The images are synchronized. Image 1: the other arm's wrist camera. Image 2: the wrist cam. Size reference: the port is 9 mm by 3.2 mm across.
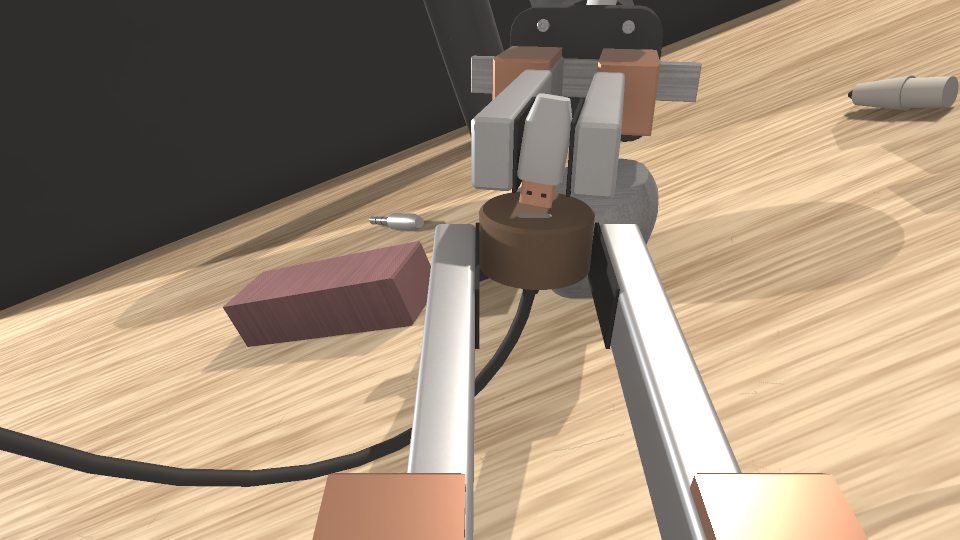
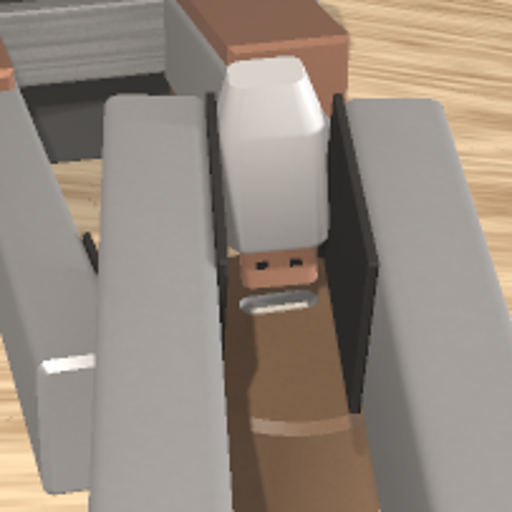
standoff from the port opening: 3 mm
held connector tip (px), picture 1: (534, 205)
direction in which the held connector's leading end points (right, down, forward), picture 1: [-0.12, 0.88, 0.45]
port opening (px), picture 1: (534, 215)
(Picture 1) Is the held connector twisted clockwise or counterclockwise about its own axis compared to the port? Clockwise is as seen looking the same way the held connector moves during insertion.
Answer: clockwise
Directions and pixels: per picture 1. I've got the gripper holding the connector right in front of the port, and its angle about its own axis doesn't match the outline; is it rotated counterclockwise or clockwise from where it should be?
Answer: It's rotated 12° clockwise from where it should be.
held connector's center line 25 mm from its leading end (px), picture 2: (266, 88)
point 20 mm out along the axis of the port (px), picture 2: (291, 151)
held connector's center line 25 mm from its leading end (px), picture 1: (552, 105)
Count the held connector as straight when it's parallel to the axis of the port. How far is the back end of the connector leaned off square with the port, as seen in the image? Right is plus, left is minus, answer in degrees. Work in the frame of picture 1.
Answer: 7°
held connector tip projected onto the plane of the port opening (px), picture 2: (277, 301)
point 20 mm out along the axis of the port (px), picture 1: (537, 137)
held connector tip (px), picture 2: (279, 280)
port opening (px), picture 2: (278, 302)
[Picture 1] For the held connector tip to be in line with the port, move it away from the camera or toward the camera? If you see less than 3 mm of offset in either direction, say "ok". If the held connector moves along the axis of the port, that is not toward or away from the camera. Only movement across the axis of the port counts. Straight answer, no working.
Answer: ok
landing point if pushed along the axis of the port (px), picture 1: (534, 215)
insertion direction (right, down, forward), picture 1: [0.00, 0.89, 0.45]
